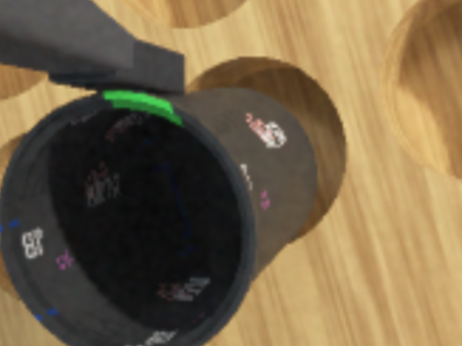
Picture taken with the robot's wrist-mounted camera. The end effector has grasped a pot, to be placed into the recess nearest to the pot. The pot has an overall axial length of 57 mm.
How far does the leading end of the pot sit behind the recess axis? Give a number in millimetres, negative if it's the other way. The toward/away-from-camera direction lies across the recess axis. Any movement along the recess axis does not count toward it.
2

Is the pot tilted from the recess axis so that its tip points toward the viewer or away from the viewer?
away

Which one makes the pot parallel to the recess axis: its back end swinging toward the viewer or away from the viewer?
away

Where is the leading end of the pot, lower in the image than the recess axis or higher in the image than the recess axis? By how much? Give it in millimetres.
lower, 4 mm

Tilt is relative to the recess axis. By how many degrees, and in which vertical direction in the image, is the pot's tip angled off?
8° up

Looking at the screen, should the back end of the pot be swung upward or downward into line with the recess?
upward
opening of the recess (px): (249,154)
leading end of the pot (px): (231,175)
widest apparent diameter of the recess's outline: 196 px
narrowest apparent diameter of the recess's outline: 186 px
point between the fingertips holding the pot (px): (154,215)
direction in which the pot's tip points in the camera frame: [0.32, -0.18, 0.93]
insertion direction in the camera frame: [0.35, -0.03, 0.94]
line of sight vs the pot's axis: 19°
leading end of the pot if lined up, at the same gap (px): (240,153)
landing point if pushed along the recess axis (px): (240,175)
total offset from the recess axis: 5 mm
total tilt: 9°
